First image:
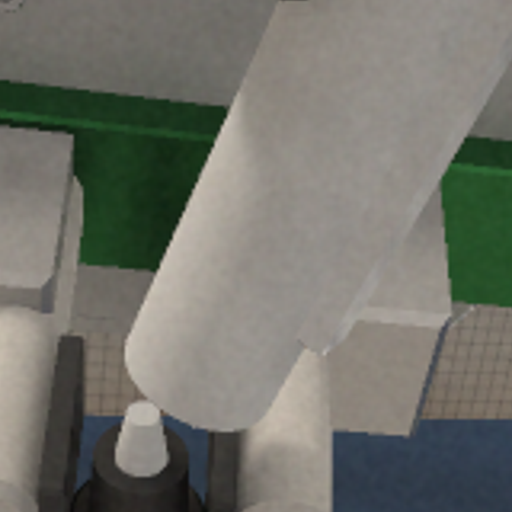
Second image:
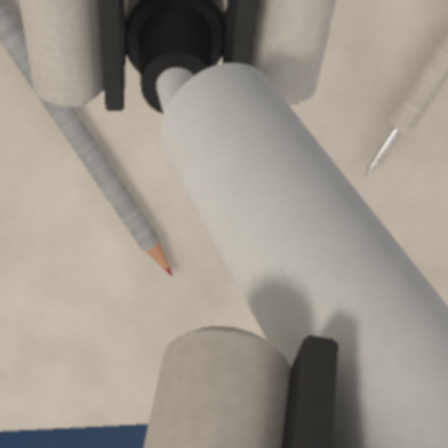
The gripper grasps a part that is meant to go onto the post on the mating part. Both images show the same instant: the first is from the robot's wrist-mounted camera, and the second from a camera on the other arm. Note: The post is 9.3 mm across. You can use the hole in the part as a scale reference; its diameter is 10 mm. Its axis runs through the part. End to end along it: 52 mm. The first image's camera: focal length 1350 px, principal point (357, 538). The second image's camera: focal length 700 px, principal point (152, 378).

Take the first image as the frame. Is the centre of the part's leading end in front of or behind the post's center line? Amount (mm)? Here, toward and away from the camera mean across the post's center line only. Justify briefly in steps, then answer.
The first image: leading end at (198, 375), post at (143, 413)
The second image: leading end at (218, 121), post at (177, 117)
Let g be the gap along the axis, d the offset away from the first image's camera, and s the offset to the right in the first image
s ≈ 4.3 mm
In the first image it looks 3.4 mm out along the axis: 0.65 g + 0.76 d - 0.02 s = 3.4
In the second image it looks 0.6 mm out along the axis: 0.6 g - 0.8 d + 0.04 s = 0.6
Solving: g = 3.2 mm, d = 1.9 mm
Answer: 1.9 mm behind

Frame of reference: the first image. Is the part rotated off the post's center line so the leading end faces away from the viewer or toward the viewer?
Toward

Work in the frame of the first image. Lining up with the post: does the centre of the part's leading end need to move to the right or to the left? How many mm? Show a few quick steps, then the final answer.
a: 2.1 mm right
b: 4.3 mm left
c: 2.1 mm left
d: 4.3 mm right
Leading end at (198, 375), post at (143, 413)
Gap along the axis ≈ 3.2 mm
Pushed straight on, it lands at (195, 401)
Its miss has a component of 51.2 px to the right
Scale that way ≈ 11.82 px/mm
Offset = 51.2 / 11.82 = 4.3 mm
Answer: b

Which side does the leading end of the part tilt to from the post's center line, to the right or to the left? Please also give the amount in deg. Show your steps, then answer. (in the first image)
Leading end at (198, 375)
30 mm back along its center line: (350, 75)
If it were straight, that would be at (227, 71)
The difference has a component of 126.2 px to the right
At about 14.7 px/mm, that's 126.2 / 14.7 = 8.6 mm
Its rear end leans asin(8.6 / 30) = 17° that way, so its leading end points to the left
Answer: 17 deg left
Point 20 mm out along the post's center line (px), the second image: (181, 249)
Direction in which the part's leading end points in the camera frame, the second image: [-0.29, -0.75, 0.60]
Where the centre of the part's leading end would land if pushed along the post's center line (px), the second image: (217, 102)
